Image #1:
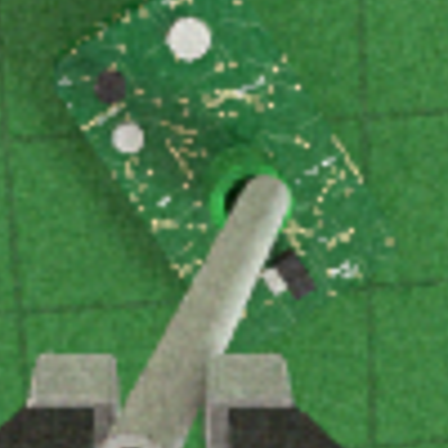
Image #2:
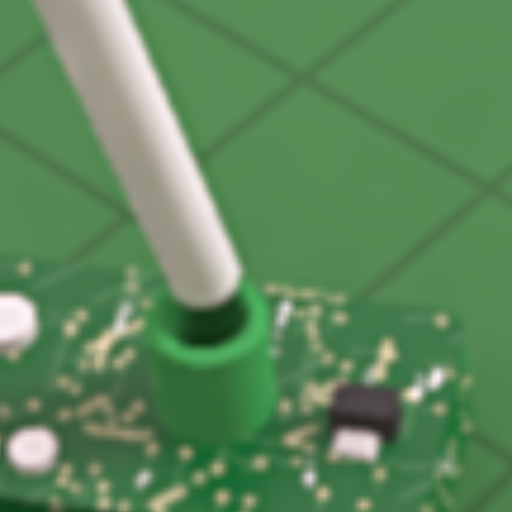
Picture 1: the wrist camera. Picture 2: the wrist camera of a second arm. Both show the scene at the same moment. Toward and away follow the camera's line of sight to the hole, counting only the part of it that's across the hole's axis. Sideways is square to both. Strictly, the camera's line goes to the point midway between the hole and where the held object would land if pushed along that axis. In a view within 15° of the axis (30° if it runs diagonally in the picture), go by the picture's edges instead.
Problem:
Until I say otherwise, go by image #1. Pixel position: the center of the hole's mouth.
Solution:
(251, 204)
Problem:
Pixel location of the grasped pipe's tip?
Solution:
(266, 198)
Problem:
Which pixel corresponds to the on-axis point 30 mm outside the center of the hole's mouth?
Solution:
(270, 254)
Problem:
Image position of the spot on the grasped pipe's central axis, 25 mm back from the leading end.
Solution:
(243, 244)
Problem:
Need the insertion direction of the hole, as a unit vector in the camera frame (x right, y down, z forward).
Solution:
[-0.04, -0.17, 0.98]
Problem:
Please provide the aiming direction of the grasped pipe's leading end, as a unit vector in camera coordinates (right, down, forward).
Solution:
[0.20, -0.20, 0.96]
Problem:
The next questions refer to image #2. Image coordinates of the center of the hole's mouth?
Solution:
(204, 316)
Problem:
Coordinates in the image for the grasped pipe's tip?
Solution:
(204, 276)
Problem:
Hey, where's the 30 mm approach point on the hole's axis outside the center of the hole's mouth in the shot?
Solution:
(177, 118)
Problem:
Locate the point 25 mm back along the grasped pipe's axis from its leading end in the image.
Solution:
(146, 150)
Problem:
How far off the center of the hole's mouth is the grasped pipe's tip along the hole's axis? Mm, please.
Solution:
3.4 mm
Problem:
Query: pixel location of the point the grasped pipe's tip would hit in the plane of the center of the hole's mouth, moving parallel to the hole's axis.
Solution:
(207, 297)
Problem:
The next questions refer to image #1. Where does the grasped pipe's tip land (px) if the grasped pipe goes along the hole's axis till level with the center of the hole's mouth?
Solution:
(264, 193)
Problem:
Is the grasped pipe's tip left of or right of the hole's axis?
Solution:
right
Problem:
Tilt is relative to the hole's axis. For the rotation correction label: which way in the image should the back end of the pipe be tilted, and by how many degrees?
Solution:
Right, 13.7°
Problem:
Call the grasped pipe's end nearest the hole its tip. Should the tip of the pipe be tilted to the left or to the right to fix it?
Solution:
The tip should be tilted to the left.
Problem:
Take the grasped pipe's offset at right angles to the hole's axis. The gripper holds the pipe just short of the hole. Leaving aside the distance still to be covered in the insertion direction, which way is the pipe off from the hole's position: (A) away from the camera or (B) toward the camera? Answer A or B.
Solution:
B
